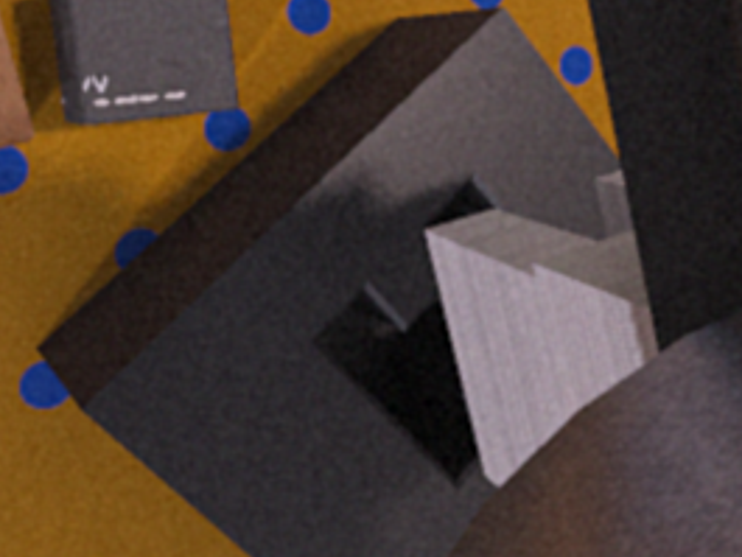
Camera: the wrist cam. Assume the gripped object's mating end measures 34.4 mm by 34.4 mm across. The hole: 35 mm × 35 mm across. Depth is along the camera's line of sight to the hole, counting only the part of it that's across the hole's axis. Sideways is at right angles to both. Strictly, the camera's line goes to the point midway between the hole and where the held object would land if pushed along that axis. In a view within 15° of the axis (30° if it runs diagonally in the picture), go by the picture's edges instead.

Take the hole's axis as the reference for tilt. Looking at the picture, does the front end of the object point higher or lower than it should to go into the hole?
higher
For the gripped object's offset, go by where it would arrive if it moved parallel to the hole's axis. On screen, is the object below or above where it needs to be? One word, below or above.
above
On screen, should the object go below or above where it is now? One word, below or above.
below
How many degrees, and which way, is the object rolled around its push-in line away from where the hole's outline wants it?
28° clockwise.
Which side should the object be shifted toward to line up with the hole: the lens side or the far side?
the far side
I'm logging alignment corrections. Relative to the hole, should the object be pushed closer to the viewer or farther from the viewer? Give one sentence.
It should be pushed farther from the viewer.
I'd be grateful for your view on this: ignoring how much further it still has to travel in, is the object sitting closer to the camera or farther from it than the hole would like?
closer
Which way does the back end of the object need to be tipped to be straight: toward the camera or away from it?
The back end needs to be tipped away from the camera.
